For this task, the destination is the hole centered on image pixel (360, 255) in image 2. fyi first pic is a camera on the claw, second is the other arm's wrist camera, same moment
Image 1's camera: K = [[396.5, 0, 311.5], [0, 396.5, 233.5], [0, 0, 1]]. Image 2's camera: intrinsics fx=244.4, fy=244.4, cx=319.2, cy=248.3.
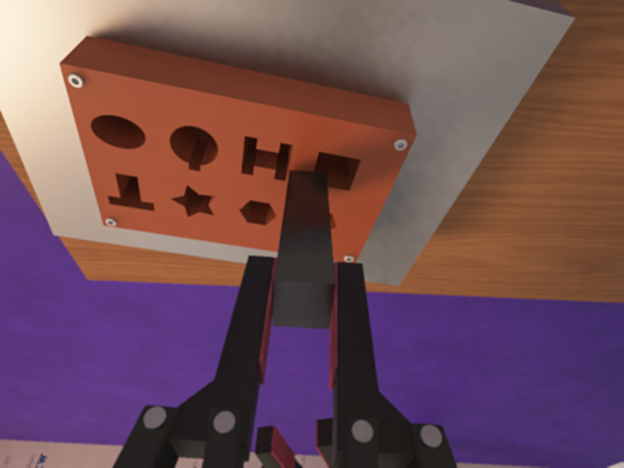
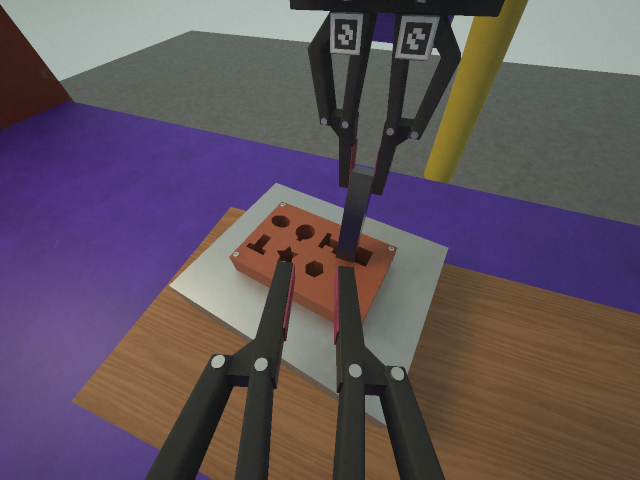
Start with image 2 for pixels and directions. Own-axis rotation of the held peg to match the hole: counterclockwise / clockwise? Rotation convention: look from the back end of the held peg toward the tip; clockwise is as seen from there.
Clockwise
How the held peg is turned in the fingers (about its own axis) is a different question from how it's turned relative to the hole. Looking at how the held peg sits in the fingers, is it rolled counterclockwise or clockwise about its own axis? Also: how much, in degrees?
0 degrees
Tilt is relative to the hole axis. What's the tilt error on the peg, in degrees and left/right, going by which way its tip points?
3° left
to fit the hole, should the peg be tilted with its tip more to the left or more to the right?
right
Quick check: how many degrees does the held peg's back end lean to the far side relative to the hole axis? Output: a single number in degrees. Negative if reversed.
17
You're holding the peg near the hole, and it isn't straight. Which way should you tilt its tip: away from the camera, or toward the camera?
away
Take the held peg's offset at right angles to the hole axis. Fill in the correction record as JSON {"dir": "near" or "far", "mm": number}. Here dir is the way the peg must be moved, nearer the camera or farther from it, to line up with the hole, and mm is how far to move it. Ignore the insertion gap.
{"dir": "far", "mm": 5.3}
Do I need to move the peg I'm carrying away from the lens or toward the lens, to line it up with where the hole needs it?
I need to move it away from the lens.
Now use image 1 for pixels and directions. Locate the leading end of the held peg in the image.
(306, 188)
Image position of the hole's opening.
(334, 172)
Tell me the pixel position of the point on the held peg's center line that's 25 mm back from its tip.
(306, 211)
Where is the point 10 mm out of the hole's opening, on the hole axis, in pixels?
(335, 186)
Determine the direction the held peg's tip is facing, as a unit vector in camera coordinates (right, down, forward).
[0.00, -0.51, 0.86]
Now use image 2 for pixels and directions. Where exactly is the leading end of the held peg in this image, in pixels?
(346, 255)
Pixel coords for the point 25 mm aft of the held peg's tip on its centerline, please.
(350, 234)
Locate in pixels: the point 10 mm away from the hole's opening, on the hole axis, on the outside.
(361, 249)
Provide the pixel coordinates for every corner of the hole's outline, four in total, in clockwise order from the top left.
(355, 245), (373, 252), (365, 266), (347, 258)
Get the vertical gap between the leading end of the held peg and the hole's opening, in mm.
4.3
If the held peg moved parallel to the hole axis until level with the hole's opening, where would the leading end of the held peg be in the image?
(346, 257)
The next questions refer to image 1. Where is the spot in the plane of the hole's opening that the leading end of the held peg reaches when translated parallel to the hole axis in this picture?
(307, 182)
